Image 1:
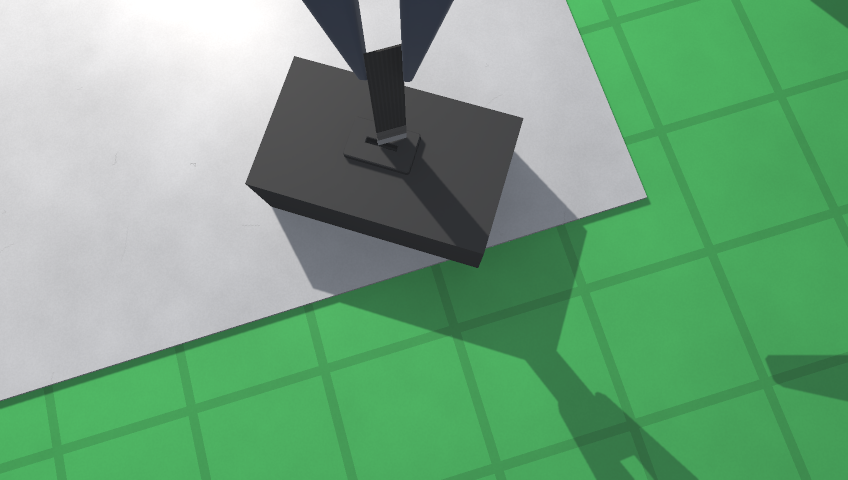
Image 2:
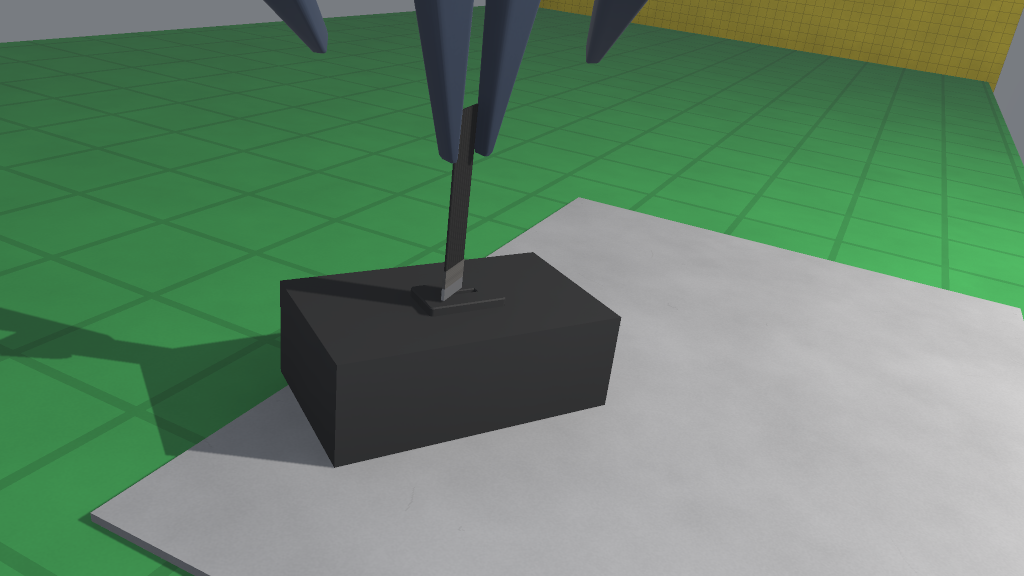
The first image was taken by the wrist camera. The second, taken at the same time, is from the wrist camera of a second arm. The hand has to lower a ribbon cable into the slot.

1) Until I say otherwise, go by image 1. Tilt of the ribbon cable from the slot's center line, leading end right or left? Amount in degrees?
left, 3 degrees
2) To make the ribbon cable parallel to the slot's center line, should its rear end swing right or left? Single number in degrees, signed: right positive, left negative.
-3
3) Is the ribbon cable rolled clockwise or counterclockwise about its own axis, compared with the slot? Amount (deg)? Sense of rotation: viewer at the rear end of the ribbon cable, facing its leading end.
counterclockwise, 34 degrees
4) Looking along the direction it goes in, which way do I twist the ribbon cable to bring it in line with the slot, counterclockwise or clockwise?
Twist it 34° clockwise.
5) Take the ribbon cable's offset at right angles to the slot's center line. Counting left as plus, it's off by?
-4.2 mm
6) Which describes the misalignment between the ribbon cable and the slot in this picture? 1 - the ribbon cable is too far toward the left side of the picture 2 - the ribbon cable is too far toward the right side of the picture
2
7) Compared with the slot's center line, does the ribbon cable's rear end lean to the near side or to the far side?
far side
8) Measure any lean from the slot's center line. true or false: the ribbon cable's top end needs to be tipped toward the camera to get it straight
true
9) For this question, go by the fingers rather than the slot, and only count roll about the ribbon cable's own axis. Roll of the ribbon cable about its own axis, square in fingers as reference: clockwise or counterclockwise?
counterclockwise
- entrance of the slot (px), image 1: (381, 143)
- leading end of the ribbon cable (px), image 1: (392, 140)
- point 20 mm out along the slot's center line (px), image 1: (375, 122)
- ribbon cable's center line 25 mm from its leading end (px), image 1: (388, 108)
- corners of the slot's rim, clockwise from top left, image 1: (367, 137), (397, 145), (396, 150), (365, 142)
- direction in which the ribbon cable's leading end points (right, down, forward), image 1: [-0.01, 0.25, 0.97]
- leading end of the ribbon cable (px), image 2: (451, 293)
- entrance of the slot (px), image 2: (458, 292)
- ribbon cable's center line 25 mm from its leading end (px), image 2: (458, 220)
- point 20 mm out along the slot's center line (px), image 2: (463, 233)
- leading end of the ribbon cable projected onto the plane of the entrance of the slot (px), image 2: (451, 296)
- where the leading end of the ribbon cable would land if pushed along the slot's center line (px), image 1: (392, 141)
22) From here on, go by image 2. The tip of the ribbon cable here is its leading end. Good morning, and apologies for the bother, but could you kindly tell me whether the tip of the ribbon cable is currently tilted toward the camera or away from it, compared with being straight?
Away
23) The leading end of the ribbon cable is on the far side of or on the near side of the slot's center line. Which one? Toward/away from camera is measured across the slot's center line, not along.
near side
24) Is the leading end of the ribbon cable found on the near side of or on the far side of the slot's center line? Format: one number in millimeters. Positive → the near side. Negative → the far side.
3.6
